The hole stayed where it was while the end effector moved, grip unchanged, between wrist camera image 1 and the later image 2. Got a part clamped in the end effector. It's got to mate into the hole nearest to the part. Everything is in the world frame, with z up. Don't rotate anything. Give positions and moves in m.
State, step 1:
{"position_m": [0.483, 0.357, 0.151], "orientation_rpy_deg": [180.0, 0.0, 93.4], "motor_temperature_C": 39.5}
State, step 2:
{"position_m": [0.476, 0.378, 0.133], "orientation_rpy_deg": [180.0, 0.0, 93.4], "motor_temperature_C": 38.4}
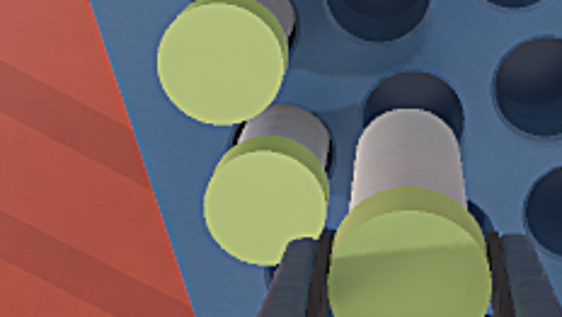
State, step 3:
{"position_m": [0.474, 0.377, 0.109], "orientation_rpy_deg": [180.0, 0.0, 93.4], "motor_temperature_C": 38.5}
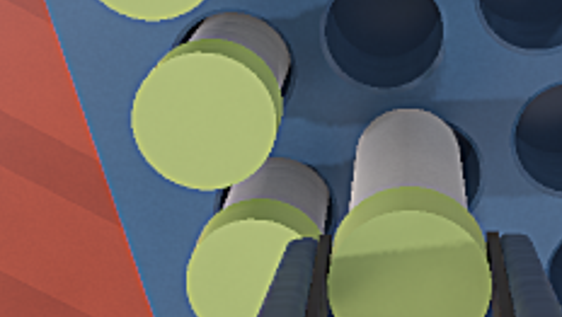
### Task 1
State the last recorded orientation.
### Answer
[180.0, 0.0, 93.4]
